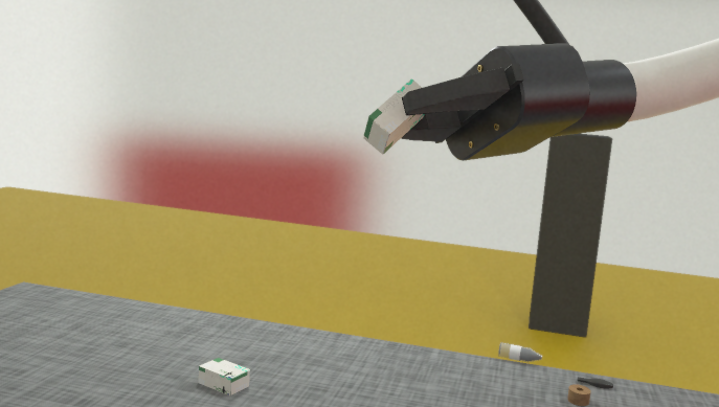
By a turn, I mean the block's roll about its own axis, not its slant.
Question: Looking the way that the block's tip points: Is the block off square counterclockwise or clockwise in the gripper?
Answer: clockwise
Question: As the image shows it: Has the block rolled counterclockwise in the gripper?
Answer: yes
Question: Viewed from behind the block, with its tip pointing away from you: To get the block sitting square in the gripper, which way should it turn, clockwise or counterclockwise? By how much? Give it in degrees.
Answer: 15.3 deg counterclockwise
